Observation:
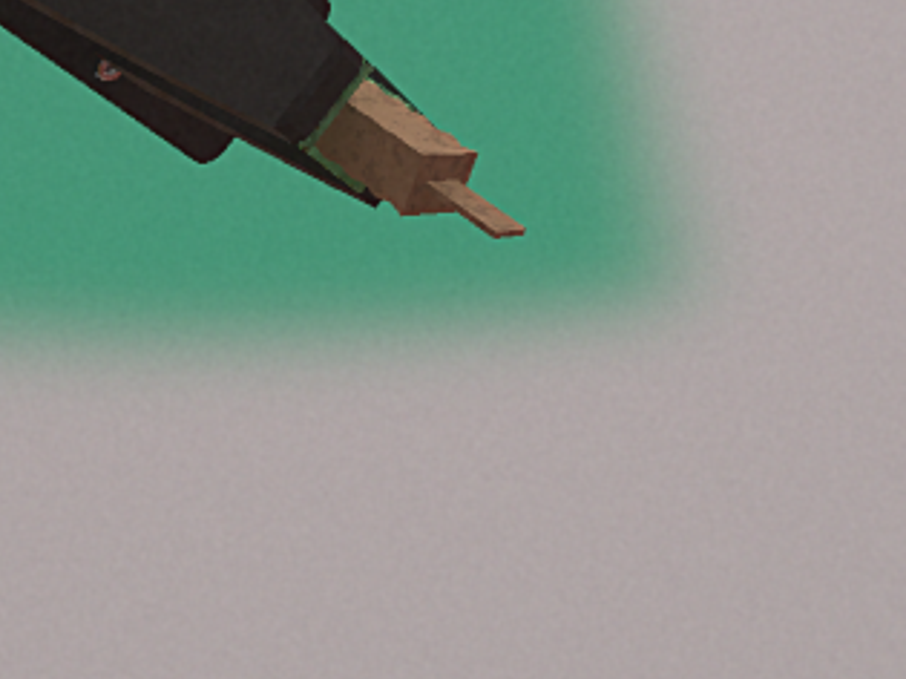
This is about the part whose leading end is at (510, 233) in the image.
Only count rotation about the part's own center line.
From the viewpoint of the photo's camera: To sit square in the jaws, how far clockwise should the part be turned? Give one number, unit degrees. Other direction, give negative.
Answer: 28.4

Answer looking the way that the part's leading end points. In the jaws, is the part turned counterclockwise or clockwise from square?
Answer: clockwise

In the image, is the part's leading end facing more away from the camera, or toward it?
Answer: toward
